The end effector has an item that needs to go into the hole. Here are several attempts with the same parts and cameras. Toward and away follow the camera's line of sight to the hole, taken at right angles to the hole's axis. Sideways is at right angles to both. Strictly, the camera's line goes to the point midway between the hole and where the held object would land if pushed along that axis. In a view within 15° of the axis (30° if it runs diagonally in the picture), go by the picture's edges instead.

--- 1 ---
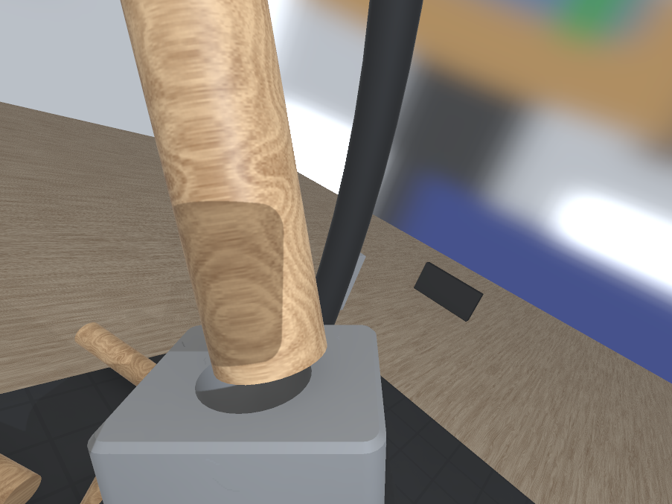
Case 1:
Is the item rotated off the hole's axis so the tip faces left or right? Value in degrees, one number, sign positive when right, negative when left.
6.3
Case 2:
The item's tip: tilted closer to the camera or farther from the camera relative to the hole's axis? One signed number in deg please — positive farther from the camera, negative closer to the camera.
-7.5
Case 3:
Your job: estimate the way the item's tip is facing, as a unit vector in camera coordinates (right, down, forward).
[0.14, 0.96, 0.22]
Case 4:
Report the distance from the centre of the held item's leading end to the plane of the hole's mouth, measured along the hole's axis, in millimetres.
6 mm

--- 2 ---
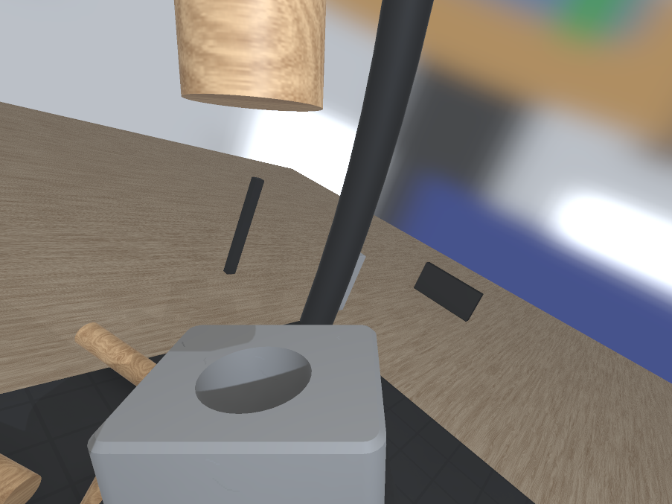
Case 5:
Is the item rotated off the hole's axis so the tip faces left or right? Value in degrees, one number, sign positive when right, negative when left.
-3.6
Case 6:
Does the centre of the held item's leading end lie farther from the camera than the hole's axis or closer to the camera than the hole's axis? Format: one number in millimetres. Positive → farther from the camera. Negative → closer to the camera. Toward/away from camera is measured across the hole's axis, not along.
2
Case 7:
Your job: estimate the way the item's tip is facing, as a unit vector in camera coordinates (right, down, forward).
[-0.06, 0.95, 0.31]
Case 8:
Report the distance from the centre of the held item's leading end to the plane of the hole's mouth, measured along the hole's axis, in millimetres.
66 mm

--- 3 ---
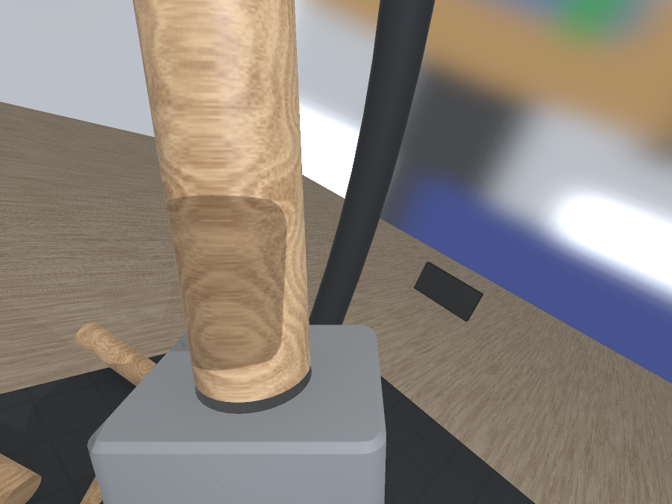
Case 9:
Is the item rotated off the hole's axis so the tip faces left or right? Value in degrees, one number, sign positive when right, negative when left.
0.0
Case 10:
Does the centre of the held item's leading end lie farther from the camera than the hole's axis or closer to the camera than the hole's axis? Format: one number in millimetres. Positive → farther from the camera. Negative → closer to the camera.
0
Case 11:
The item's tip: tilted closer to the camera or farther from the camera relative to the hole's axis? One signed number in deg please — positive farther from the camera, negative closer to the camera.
0.0
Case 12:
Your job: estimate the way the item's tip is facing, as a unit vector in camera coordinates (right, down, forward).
[0.00, 0.95, 0.32]
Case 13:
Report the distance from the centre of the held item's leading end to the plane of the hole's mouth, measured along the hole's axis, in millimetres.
3 mm

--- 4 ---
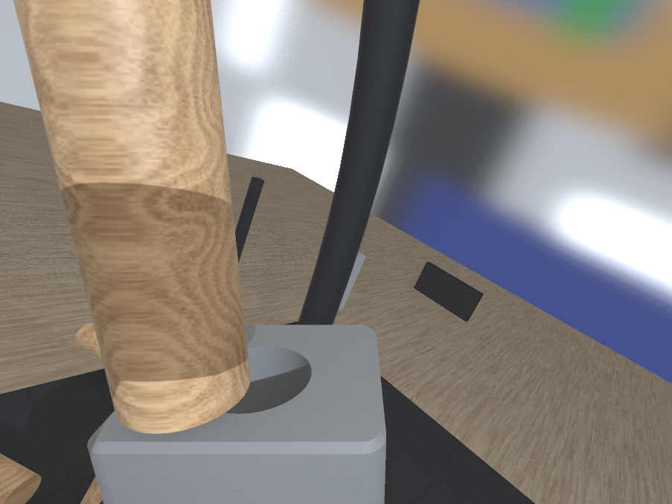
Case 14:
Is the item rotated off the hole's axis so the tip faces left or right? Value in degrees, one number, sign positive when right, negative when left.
0.0
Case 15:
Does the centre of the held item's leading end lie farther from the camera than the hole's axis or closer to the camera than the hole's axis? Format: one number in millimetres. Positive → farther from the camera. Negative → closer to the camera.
-3
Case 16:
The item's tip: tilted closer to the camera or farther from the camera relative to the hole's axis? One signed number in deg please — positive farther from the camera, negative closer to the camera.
0.0
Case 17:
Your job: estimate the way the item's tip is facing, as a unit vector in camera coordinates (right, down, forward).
[0.00, 0.95, 0.32]
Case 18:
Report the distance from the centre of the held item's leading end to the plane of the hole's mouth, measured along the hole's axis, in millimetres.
2 mm

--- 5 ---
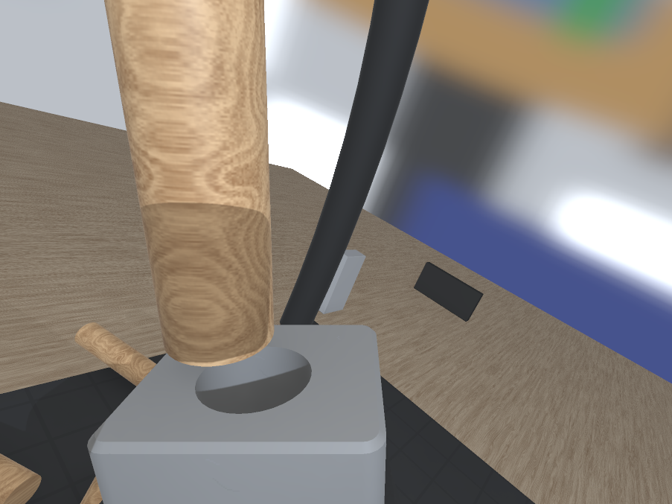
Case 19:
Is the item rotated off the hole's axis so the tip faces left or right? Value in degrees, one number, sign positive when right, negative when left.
-1.6
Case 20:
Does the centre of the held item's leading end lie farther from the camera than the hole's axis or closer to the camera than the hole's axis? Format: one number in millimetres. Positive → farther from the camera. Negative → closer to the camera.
13
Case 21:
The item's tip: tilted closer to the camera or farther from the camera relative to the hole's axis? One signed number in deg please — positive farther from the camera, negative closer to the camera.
6.0
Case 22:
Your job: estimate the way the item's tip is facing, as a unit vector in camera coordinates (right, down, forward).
[-0.06, 0.92, 0.40]
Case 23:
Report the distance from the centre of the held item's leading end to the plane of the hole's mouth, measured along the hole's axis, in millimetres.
7 mm

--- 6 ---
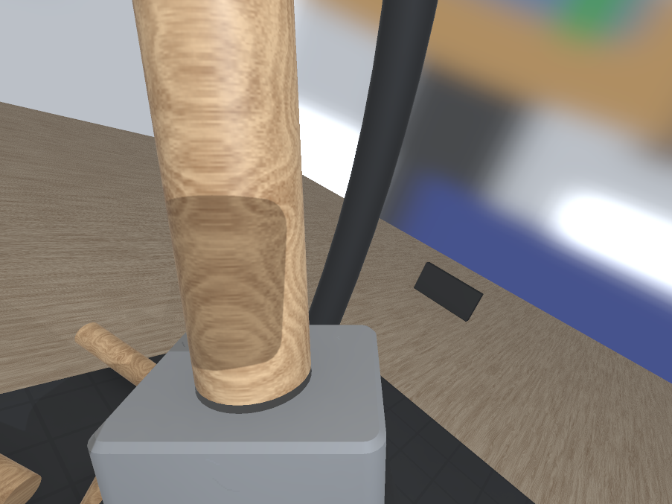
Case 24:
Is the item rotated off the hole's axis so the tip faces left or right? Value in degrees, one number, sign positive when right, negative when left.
0.1
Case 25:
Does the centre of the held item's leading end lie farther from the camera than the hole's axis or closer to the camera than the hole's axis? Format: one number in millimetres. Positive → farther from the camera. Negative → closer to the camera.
0
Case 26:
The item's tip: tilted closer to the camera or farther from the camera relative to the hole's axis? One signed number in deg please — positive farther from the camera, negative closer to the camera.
-0.1
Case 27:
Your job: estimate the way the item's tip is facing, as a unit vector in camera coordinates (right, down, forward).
[0.00, 0.95, 0.31]
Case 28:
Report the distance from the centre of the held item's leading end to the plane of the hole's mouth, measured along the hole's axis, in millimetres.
2 mm

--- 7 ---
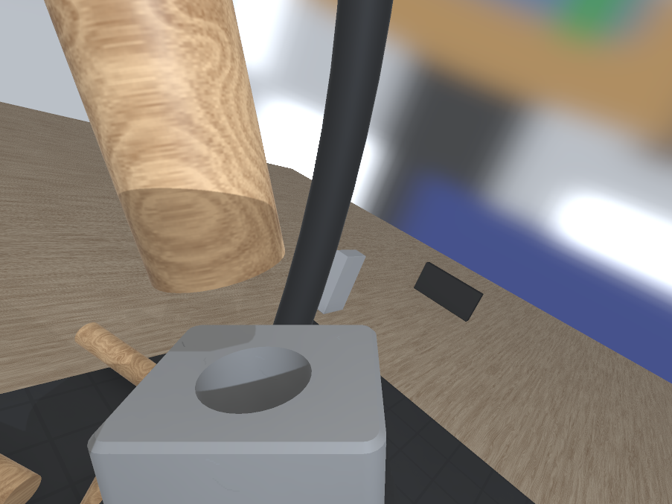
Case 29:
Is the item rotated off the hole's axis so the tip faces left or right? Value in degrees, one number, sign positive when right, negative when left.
8.2
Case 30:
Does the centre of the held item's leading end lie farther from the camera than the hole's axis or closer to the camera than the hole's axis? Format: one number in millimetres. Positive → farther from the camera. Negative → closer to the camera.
-2
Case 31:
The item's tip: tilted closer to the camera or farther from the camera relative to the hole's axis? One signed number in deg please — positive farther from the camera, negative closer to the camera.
2.4
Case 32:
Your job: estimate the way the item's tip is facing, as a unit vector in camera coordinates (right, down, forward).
[0.12, 0.91, 0.39]
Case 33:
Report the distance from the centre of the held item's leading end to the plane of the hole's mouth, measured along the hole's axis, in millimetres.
32 mm

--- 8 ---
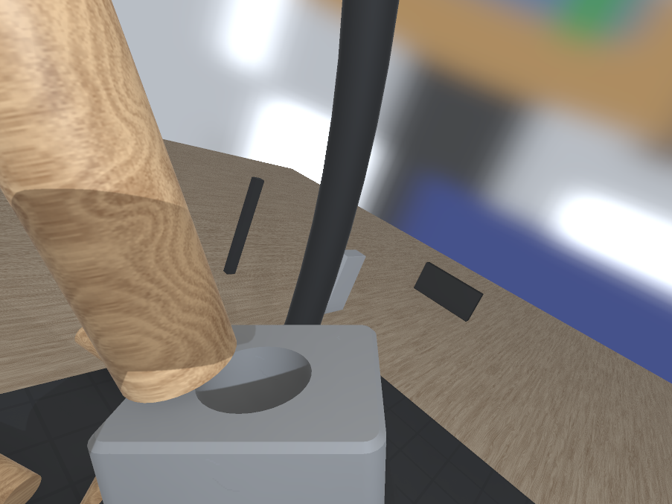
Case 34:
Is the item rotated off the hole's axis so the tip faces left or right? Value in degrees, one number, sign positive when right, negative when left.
11.2
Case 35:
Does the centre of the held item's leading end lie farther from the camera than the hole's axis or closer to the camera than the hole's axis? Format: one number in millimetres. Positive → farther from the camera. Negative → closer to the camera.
9
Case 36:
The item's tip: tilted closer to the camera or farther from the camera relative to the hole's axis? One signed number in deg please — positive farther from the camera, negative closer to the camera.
4.8
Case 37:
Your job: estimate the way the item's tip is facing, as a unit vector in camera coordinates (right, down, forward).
[0.15, 0.88, 0.45]
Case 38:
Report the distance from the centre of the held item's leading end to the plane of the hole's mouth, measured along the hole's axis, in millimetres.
4 mm
